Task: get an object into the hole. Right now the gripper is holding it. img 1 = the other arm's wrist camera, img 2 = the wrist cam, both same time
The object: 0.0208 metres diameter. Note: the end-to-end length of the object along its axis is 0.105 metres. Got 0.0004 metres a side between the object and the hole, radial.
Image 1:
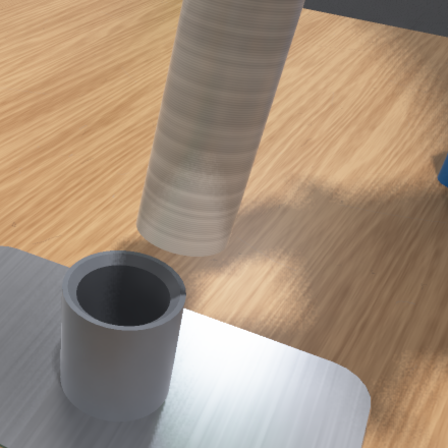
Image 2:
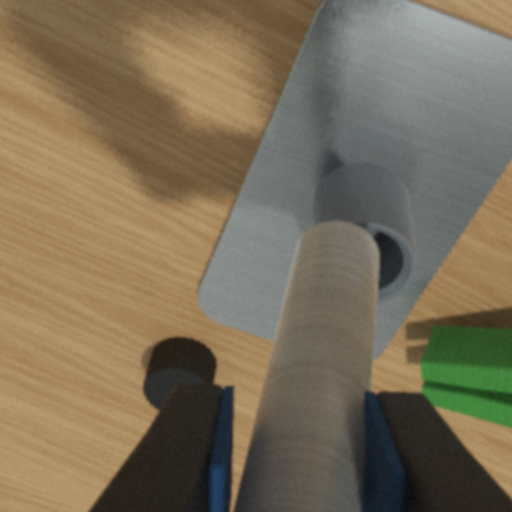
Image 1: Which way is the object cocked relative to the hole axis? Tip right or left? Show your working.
Tip at [182, 230]
30 mm back along its center line: [216, 99]
If it were straight, that would be at [203, 102]
The difference has a component of 13.5 px right
At about 5.25 px/mm, that's 13.5 / 5.25 = 2.6 mm
Its back end leans asin(2.6 / 30) = 5° that way, so its tip points left
Answer: Left

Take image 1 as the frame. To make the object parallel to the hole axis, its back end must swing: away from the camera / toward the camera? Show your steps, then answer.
If it were straight, the object would be seen about 56° from end-on
It's seen about 61° from end-on
Its back end leans 61 - 56 = 5° away from the camera, so its tip points toward the camera
Answer: Toward

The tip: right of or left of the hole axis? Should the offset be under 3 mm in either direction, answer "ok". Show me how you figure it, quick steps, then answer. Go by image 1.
Tip at [182, 230], hole at [123, 287]
Gap along the axis ≈ 12.1 mm
Pushed straight in, it lands at [175, 272]
Its miss has a component of 49.0 px right
Scale that way ≈ 4.37 px/mm
Offset = 49.0 / 4.37 = 11.2 mm
Answer: Right

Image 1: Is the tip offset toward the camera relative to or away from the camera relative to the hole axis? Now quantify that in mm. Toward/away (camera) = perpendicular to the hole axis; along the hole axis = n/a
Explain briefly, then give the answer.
Image 1: tip at [182, 230], hole at [123, 287]
Image 2: tip at [336, 257], hole at [362, 266]
Let g be the gap along the axis, d the offset away from image 1's camera, and s the offset to the right in image 1
s ≈ 11.2 mm
In image 1 it looks 13.9 mm out along the axis: 0.77 g + 0.64 d - 0.03 s = 13.9
In image 2 it looks -6.2 mm across the axis (right is positive): -0.99 d + 0.14 s = -6.2
Solving: g = 12.0 mm, d = 7.8 mm
Answer: 7.8 mm away
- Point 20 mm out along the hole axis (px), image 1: [131, 213]
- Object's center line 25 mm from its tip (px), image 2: [327, 316]
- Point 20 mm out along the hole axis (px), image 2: [364, 315]
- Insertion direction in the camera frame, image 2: [0.13, -0.61, 0.78]
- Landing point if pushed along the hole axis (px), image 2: [337, 229]
